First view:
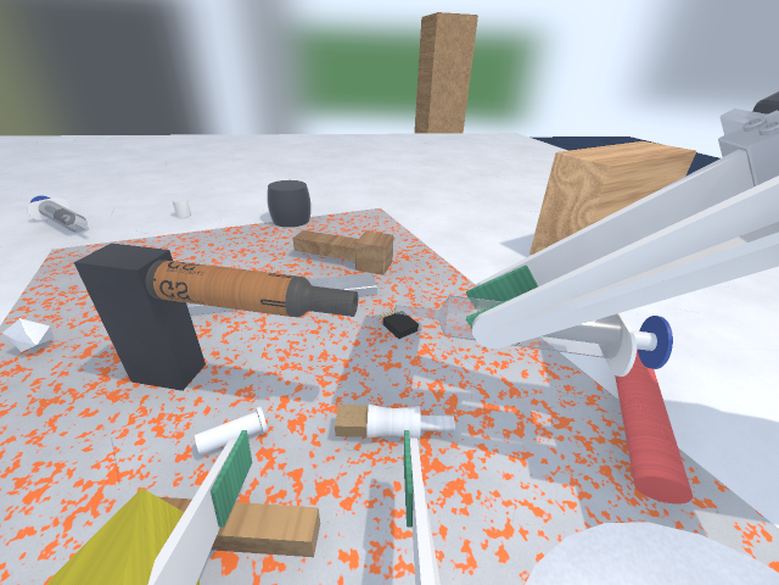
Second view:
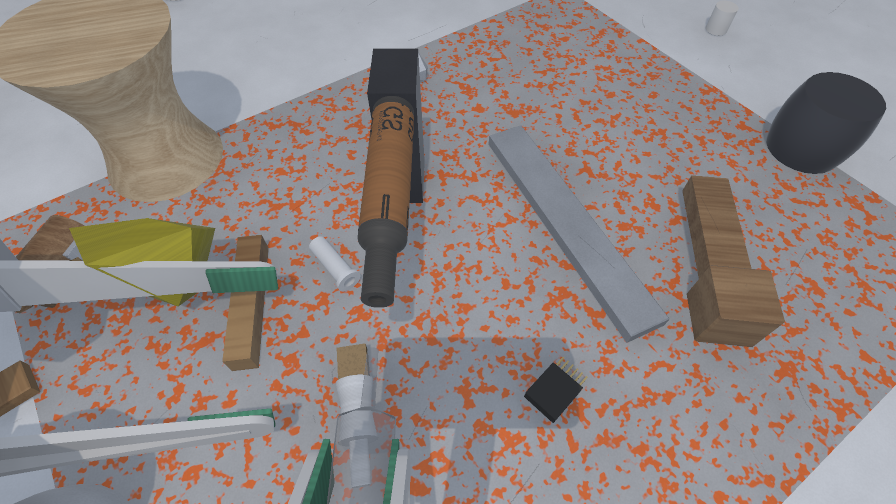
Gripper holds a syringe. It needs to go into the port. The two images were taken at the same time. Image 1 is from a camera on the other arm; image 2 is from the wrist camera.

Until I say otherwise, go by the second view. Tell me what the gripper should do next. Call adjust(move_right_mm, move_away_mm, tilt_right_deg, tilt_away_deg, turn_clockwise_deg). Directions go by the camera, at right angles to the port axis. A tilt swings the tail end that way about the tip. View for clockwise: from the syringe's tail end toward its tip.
adjust(0.0, 0.0, 0, 0, 0)
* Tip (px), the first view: (395, 309)
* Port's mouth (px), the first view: (355, 304)
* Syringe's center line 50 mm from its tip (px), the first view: (514, 324)
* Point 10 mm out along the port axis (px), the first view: (377, 306)
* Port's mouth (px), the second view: (377, 300)
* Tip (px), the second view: (372, 349)
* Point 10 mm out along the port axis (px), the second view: (374, 326)
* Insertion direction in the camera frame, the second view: [0.00, -0.84, 0.55]
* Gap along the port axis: 17.9 mm
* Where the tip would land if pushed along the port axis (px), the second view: (377, 300)
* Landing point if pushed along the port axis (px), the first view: (355, 304)
